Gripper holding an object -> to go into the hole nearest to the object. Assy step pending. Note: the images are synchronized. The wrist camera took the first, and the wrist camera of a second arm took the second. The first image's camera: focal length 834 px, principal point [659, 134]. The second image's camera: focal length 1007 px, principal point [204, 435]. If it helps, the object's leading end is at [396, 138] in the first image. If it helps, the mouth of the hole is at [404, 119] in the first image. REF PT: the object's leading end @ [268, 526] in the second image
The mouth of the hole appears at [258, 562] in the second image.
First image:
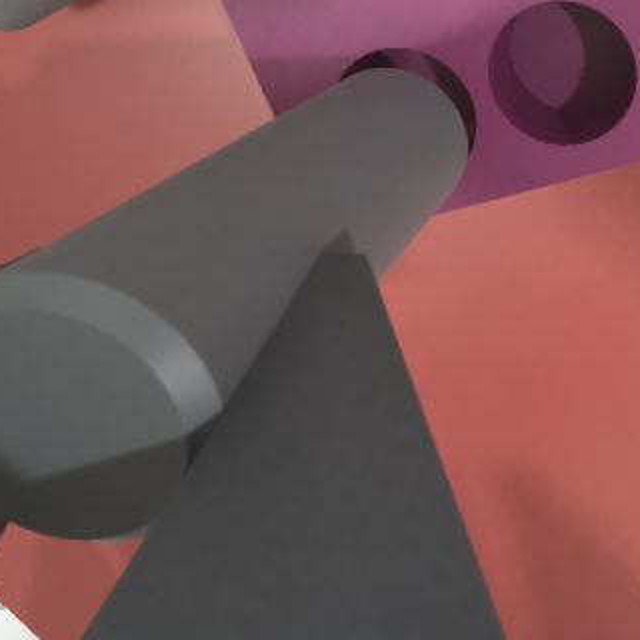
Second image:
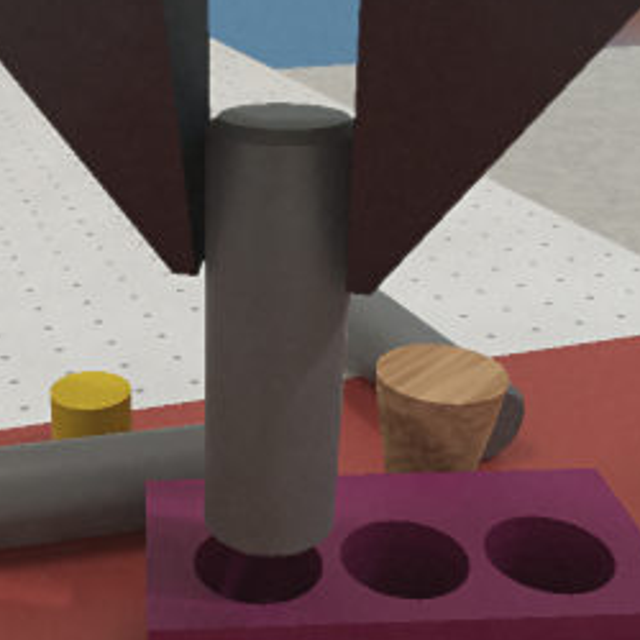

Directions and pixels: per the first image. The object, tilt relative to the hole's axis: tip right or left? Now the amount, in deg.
1 degree right
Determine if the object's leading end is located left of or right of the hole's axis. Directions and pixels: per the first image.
right
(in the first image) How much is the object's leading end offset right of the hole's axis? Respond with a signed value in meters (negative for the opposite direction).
0.002
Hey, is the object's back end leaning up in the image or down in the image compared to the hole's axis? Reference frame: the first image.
up
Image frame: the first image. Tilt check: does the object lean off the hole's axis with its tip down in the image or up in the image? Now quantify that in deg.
2 degrees down
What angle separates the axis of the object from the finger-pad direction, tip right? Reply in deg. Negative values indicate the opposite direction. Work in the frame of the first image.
1
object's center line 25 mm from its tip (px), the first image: [321, 202]
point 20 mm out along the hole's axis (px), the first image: [354, 166]
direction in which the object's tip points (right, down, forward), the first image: [0.04, -0.29, 0.96]
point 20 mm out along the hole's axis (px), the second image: [261, 464]
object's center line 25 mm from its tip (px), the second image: [273, 391]
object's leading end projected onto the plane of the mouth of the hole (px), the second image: [266, 564]
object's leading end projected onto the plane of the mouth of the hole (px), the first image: [414, 121]
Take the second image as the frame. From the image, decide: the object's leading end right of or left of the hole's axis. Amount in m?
0.001 m right
